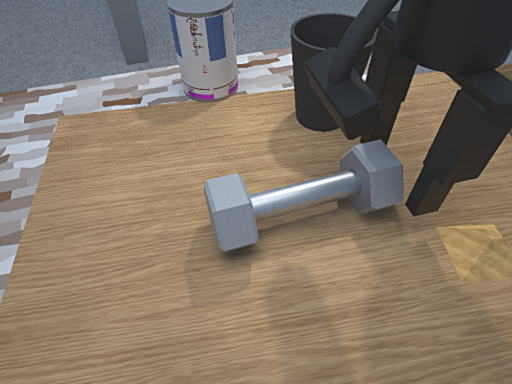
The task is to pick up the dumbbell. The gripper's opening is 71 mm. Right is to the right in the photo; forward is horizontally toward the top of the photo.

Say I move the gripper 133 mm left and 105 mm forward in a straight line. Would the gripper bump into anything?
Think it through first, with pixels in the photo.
Path of the gripper's tip: [394, 172] to [250, 106]
Height above the table: 31 mm to 31 mm
After 7 mm, a finger hits the dumbbell at [396, 200].
Answer: Yes.
